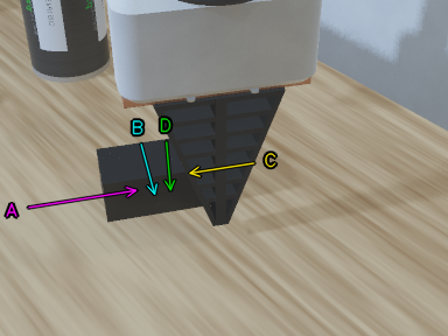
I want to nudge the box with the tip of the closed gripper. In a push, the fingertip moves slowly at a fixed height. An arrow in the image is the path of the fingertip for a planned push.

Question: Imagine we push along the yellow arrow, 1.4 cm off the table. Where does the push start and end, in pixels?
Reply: From [254, 163] to [190, 173]

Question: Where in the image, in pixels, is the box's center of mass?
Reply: [159, 176]

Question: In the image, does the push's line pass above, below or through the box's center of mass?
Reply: Through it

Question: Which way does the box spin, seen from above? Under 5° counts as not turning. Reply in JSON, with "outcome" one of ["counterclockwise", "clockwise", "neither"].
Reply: {"outcome": "neither"}
